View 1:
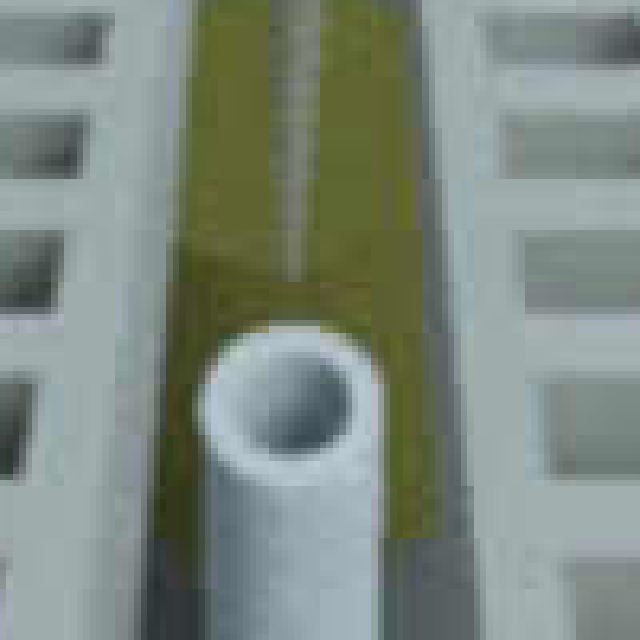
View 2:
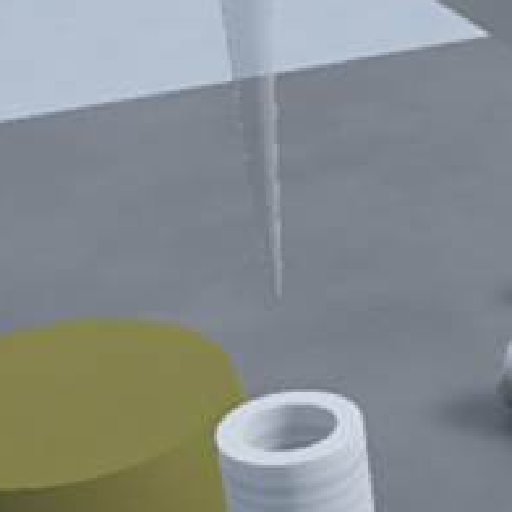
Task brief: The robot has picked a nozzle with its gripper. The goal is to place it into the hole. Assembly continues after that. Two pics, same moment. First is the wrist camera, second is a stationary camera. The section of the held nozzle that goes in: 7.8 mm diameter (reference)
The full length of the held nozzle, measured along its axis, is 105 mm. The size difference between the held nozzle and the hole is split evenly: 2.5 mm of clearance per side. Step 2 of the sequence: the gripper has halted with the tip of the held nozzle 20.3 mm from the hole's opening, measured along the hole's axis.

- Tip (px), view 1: (288, 267)
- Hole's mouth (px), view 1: (292, 401)
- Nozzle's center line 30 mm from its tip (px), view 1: (295, 36)
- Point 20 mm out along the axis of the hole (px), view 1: (292, 256)
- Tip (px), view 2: (274, 292)
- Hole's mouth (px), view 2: (289, 427)
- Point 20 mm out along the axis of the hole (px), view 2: (269, 290)
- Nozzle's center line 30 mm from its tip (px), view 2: (252, 66)
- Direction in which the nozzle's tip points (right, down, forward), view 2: [0.04, 0.87, 0.49]
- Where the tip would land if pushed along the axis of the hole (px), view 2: (294, 432)
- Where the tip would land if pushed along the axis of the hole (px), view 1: (288, 416)
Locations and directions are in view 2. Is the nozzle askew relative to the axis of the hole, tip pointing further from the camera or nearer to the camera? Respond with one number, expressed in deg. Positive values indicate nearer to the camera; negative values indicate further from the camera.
-1
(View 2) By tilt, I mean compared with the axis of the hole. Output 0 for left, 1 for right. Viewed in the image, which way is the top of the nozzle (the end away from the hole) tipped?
1
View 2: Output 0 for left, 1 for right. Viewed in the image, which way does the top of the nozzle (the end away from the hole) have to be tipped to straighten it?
0
